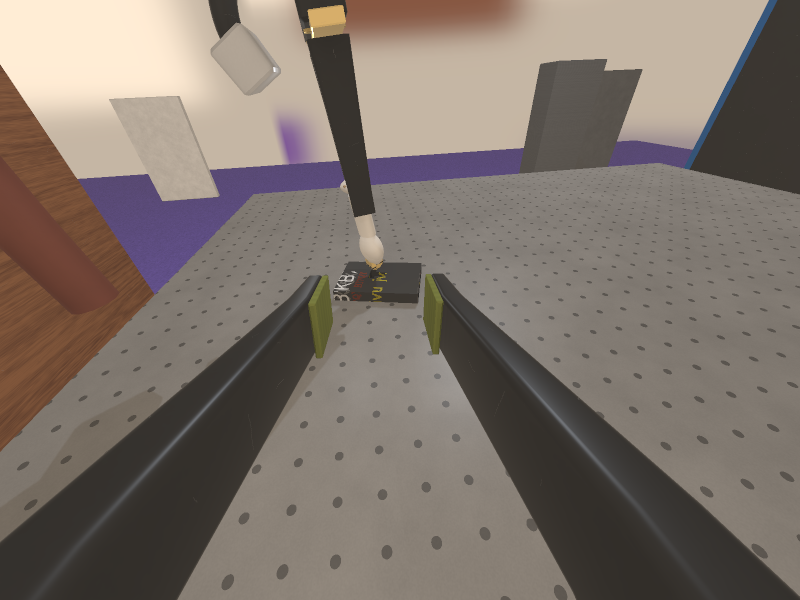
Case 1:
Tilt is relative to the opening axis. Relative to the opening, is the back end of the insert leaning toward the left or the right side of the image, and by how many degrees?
Toward the left side, 8 degrees

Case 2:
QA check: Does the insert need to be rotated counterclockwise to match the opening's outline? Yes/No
No
